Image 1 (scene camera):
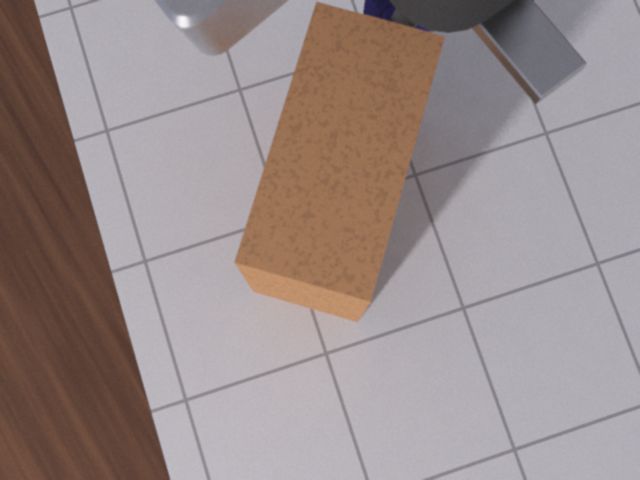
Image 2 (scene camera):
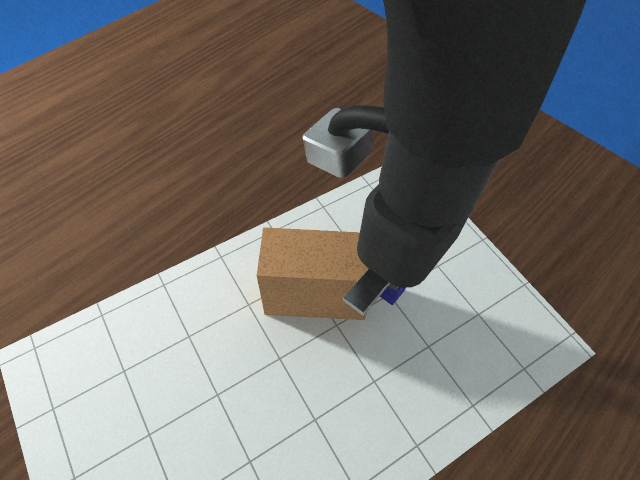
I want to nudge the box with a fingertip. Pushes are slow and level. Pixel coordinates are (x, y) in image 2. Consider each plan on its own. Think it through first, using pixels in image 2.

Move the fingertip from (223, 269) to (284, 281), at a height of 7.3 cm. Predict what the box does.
Center of mass: (316, 276)
Looking along the push, its line passes 2.7 cm right of the center of mass.
Pushing on the right turns it counterclockwise.
Answer: It slides, and turns counterclockwise by about 20° (seen from above).

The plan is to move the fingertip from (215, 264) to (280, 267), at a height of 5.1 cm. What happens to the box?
Center of mass: (316, 276)
The line of the push goes through the center of mass.
That leaves almost no lever to turn it.
Answer: It slides along with almost no turn.
